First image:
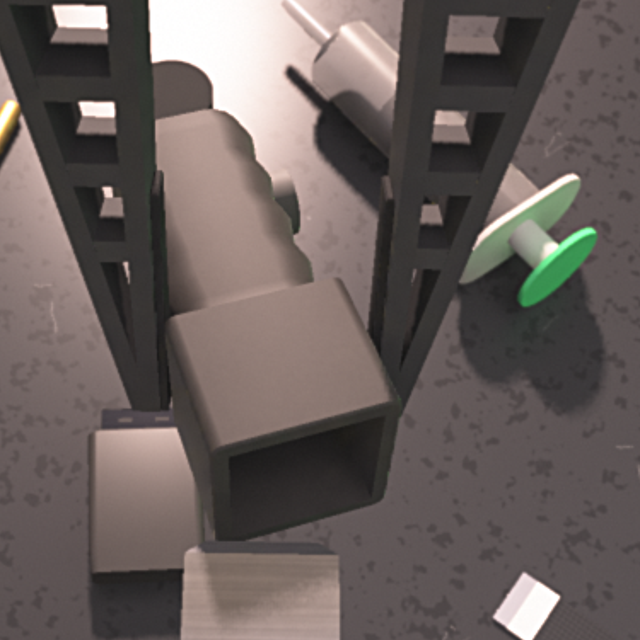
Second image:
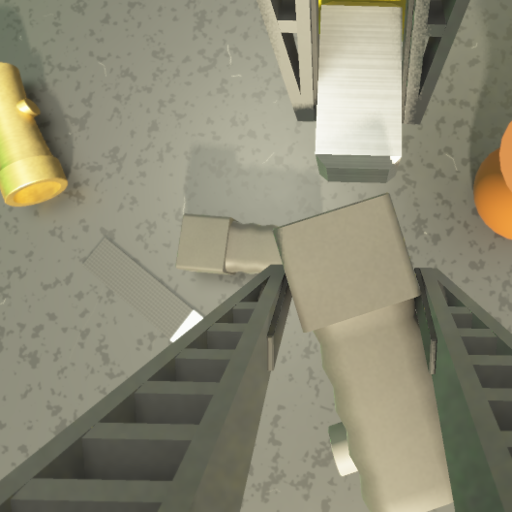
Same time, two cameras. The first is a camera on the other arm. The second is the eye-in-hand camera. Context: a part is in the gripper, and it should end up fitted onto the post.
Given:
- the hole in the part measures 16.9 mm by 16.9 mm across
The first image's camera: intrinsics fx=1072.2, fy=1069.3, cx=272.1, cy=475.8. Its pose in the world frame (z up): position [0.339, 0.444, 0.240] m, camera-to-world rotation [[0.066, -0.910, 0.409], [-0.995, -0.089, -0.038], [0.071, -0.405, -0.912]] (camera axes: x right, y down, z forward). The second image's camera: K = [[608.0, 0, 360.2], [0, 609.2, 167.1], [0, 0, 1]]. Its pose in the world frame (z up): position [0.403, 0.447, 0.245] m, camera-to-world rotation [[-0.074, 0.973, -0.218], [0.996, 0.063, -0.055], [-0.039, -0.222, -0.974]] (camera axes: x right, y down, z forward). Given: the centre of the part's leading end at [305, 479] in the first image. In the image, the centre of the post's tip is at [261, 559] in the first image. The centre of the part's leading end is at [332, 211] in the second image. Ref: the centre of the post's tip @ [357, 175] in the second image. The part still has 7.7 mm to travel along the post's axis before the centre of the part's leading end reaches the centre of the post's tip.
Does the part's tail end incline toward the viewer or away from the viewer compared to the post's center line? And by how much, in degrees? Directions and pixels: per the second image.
Away, 9 deg

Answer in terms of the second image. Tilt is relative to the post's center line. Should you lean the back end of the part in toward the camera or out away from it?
toward

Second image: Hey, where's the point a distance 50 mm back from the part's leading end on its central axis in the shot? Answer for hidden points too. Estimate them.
[416, 481]

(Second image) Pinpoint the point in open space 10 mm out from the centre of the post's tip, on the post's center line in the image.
[356, 227]

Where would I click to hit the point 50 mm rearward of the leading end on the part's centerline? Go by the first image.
[180, 172]

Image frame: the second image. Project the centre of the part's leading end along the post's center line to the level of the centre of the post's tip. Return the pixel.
[333, 169]

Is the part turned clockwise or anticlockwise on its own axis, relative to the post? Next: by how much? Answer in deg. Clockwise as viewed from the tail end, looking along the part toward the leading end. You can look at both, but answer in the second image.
Anticlockwise, 1 deg

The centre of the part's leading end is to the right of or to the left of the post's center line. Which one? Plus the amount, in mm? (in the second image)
Left, 4.6 mm

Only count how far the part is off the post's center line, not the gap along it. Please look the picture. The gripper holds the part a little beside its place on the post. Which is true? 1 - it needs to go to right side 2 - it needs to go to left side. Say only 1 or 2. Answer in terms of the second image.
1

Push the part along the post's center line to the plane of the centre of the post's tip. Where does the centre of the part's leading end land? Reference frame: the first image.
[305, 547]

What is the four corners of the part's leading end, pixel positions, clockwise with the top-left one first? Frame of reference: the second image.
[270, 229], [389, 191], [382, 196], [283, 227]

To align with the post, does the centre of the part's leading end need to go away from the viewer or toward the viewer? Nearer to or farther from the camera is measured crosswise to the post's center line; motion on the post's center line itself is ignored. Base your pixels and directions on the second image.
Away

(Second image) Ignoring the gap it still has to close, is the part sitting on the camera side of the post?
Yes

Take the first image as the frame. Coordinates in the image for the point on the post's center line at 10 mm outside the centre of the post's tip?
[263, 474]

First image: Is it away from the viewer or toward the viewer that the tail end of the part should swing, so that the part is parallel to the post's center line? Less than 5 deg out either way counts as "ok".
Toward

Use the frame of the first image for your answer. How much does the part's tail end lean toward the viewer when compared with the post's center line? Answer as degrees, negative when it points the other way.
-9
